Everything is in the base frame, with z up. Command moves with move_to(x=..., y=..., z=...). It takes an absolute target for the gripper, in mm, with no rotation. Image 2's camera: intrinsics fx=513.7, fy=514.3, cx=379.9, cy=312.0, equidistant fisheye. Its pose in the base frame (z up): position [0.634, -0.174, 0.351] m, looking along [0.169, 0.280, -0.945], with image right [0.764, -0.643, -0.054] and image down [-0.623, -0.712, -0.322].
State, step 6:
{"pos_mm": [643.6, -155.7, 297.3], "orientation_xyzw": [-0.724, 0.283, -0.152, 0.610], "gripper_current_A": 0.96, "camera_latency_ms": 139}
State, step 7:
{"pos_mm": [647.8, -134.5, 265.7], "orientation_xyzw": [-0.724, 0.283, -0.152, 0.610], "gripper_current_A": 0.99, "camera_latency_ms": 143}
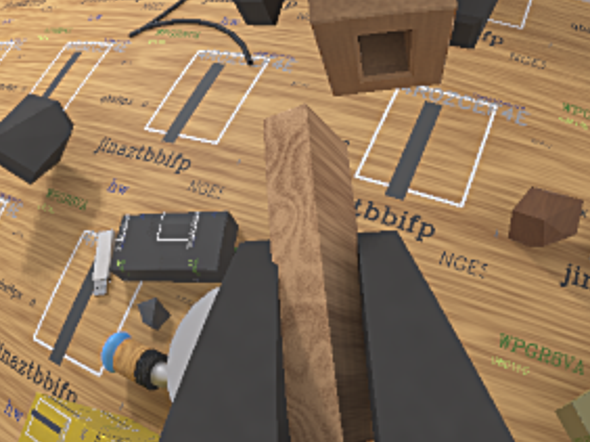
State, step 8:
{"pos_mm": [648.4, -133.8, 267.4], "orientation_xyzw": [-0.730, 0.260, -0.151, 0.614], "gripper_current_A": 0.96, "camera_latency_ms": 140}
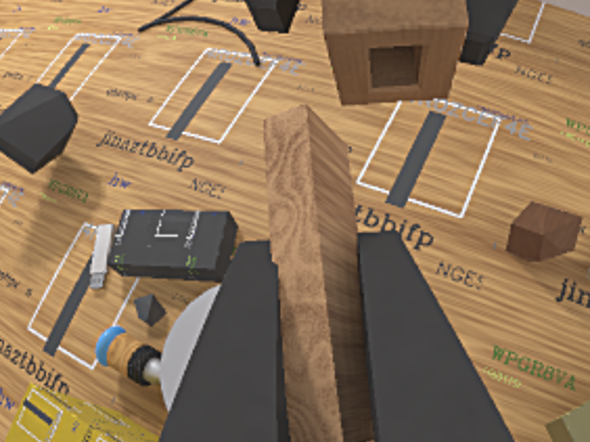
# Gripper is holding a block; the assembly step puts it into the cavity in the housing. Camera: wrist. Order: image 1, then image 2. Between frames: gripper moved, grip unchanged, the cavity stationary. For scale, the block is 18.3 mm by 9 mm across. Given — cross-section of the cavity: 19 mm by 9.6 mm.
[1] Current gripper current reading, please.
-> 0.96 A
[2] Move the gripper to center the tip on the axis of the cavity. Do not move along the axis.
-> move_to(x=662.4, y=-145.2, z=269.7)
